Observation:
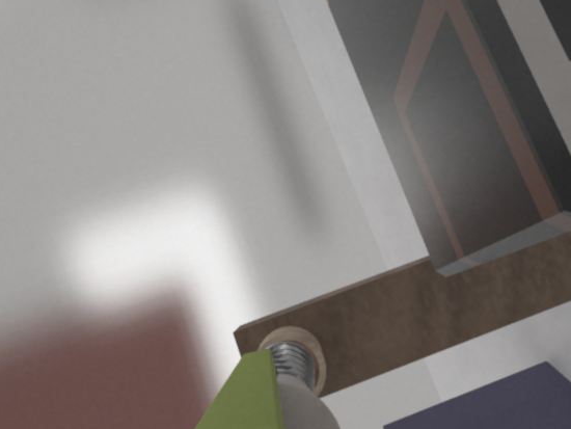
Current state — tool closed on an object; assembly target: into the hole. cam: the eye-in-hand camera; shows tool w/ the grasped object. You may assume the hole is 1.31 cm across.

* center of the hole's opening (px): (288, 371)
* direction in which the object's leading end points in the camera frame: [0.00, -0.24, 0.97]
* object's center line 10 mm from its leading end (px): (281, 397)
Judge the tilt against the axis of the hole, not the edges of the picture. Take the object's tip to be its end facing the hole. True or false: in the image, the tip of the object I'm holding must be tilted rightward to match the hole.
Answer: False
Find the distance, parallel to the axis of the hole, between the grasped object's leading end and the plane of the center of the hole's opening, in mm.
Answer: Can't tell exactly when looking along the axis: about 1 to 14 mm. A look from the side would settle it.
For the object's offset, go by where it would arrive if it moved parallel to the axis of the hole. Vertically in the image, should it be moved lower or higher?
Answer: Lower
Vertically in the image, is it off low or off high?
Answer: High
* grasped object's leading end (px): (285, 367)
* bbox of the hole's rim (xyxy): [258, 340, 319, 403]
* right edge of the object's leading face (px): (314, 367)
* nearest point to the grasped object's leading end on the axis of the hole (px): (287, 381)
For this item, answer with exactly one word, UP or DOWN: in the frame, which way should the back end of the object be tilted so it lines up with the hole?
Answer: UP
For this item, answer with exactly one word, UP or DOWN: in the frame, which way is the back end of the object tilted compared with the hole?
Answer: DOWN
